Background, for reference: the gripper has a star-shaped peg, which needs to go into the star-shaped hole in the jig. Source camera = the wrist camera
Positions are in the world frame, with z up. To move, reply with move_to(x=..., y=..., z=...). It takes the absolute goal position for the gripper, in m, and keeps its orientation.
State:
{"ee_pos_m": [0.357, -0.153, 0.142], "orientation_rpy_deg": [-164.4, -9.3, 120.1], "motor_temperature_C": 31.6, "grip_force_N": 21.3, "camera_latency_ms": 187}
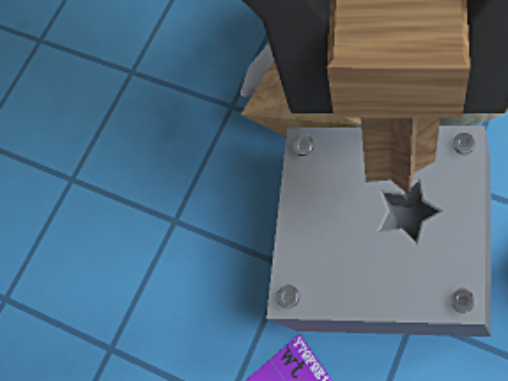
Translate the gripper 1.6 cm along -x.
move_to(x=0.341, y=-0.153, z=0.142)
